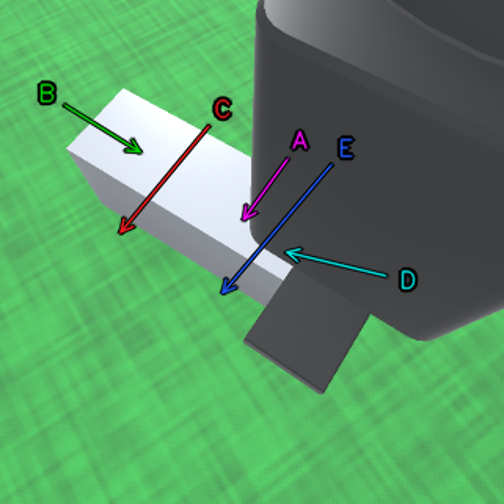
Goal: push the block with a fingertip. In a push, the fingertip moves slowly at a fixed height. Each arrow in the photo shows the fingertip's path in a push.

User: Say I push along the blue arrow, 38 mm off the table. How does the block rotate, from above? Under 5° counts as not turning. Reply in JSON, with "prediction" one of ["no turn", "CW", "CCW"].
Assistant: {"prediction": "CW"}
